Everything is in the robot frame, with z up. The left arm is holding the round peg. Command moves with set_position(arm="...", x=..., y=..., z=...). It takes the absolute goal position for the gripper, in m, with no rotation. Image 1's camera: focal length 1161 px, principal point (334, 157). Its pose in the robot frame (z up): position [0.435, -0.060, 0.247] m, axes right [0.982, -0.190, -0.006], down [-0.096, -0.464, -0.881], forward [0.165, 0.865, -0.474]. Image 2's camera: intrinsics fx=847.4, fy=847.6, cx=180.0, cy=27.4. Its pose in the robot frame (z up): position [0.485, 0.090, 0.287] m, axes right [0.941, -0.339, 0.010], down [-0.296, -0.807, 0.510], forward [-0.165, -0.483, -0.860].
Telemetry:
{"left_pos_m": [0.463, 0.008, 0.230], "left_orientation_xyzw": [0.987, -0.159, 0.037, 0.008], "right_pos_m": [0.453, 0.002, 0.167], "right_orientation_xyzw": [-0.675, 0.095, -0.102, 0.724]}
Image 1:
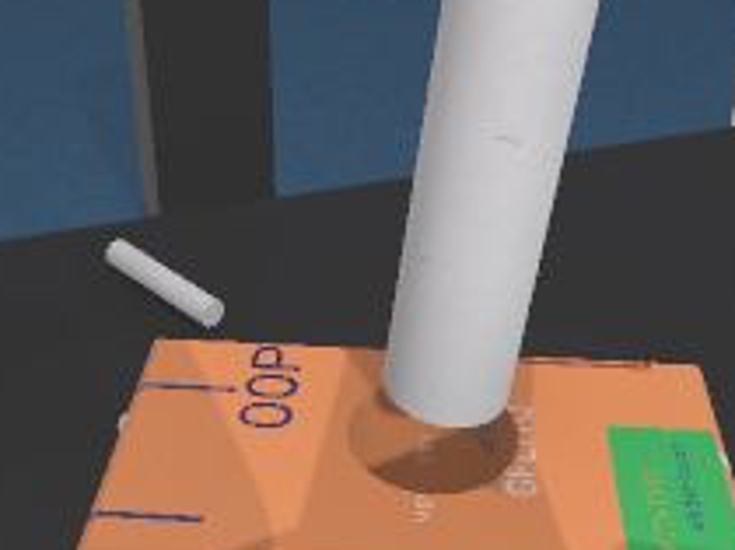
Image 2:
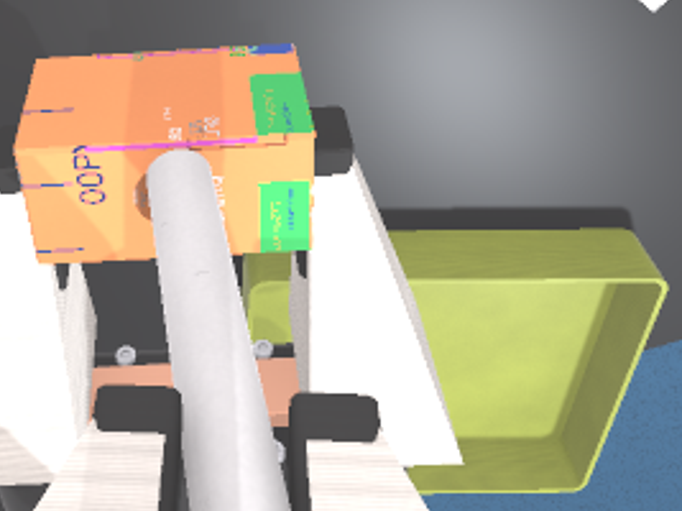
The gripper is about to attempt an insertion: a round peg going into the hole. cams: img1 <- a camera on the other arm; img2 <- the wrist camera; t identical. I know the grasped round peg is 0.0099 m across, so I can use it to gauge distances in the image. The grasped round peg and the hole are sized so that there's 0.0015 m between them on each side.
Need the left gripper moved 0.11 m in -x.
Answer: set_position(arm="left", x=0.353, y=0.008, z=0.230)

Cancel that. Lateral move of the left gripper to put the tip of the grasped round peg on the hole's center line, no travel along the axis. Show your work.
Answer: Now at [0.463, 0.008, 0.230]
Move by [-0.002, -0.004, 0.000]
x: 0.463 - 0.002 = 0.461
y: 0.008 - 0.004 = 0.004
z: 0.230 + 0.000 = 0.230
Answer: set_position(arm="left", x=0.461, y=0.004, z=0.230)
